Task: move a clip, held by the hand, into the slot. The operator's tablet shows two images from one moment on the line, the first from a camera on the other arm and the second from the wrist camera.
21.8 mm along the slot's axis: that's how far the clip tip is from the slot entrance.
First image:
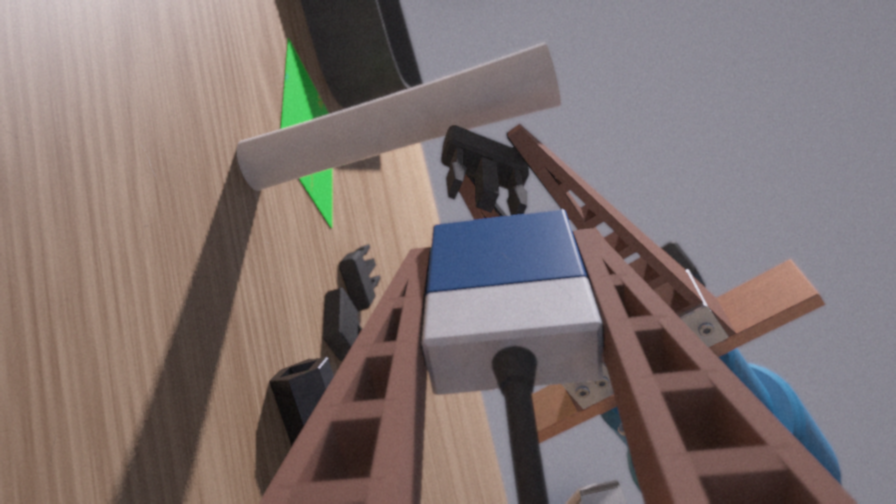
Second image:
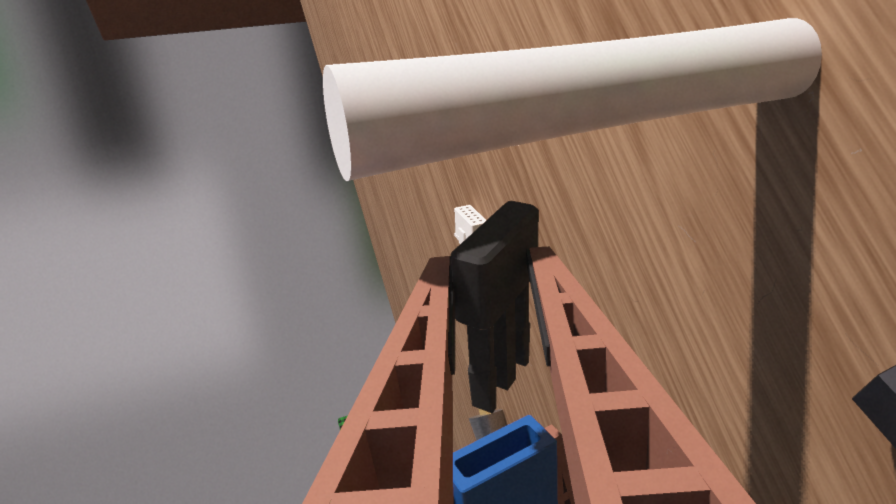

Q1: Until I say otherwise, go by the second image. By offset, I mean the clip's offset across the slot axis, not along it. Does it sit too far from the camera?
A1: Yes.

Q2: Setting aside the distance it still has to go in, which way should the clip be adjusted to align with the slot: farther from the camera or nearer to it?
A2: Nearer

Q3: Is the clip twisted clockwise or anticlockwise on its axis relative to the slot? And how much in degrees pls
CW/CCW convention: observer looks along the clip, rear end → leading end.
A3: Anticlockwise, 28.9°

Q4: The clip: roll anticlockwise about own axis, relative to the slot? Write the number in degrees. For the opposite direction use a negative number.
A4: 28.9

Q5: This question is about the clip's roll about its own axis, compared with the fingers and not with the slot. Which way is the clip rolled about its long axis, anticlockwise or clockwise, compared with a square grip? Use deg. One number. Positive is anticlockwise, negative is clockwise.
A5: -30.9

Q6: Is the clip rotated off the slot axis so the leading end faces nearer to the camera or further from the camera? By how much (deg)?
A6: Further, 2.8°

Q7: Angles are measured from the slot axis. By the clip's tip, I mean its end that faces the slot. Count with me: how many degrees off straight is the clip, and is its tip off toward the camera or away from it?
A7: 2.8 degrees, away from the camera.

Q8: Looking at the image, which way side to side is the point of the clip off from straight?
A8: Left
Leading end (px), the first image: (487, 201)
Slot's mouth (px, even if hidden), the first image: (501, 241)
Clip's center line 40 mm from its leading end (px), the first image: (484, 153)
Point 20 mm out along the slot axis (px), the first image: (496, 203)
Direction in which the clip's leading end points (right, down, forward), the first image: [-0.02, 0.47, -0.88]
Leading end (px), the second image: (501, 382)
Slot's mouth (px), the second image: (498, 450)
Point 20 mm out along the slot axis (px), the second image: (493, 391)
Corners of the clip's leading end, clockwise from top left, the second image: (509, 355), (529, 361), (492, 413), (471, 405)
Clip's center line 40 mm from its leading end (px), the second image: (497, 243)
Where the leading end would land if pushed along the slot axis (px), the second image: (505, 446)
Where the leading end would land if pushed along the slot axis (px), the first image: (490, 242)
